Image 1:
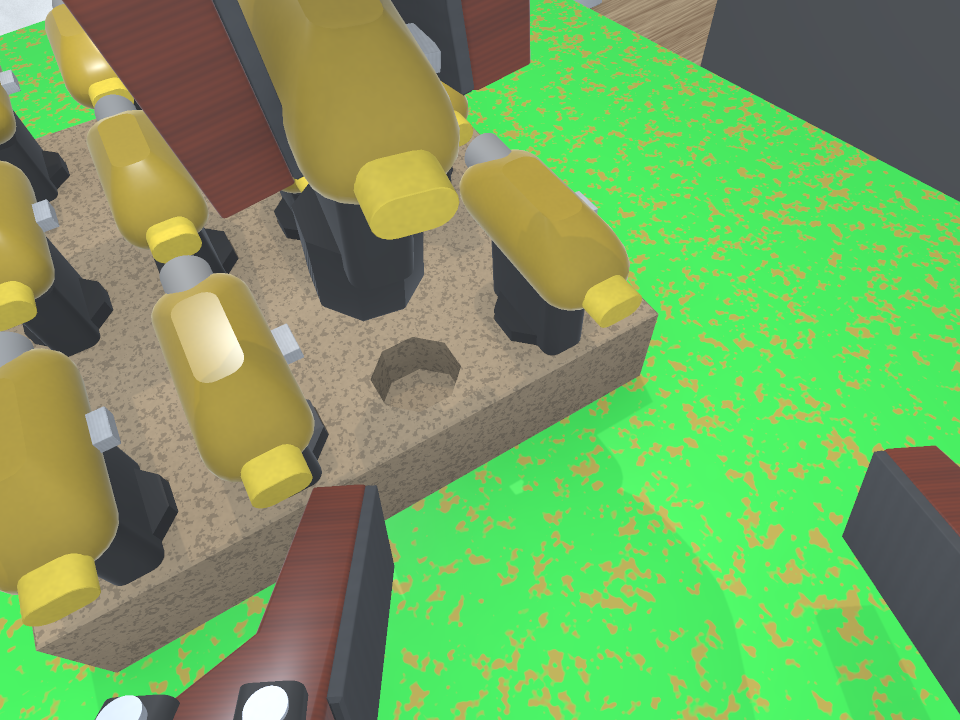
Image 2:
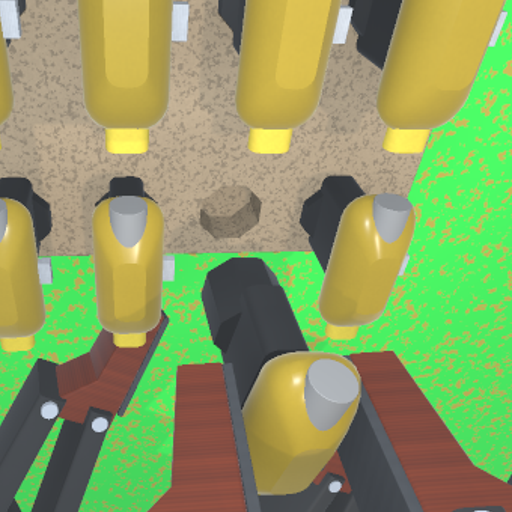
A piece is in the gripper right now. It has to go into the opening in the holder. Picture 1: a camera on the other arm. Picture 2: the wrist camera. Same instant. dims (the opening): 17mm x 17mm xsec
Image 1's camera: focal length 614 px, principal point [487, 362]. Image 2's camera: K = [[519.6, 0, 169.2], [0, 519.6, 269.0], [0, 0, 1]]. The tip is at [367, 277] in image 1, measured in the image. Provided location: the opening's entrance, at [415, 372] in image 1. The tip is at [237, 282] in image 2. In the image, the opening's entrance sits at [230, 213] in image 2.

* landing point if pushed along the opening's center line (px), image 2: [216, 212]
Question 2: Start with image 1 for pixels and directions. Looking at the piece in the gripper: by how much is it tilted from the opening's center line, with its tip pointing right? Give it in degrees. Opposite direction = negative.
-5
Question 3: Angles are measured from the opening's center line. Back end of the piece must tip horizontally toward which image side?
Left
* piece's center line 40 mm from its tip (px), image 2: [290, 442]
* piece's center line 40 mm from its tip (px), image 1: [333, 33]
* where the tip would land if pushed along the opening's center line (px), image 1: [397, 380]
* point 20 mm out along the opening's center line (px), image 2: [244, 255]
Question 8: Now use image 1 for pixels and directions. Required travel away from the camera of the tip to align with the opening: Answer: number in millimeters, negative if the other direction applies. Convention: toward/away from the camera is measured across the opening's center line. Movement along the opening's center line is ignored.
0.8
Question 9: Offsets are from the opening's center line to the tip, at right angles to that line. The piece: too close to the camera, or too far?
Too close
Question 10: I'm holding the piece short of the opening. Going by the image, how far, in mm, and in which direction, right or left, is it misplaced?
3.9 mm, left
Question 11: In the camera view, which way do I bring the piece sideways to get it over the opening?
To the right
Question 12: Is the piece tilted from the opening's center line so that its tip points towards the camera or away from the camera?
away
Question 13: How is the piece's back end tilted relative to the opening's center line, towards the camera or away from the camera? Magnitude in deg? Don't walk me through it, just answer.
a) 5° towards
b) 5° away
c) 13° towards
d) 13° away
a
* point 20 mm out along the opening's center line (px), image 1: [400, 310]
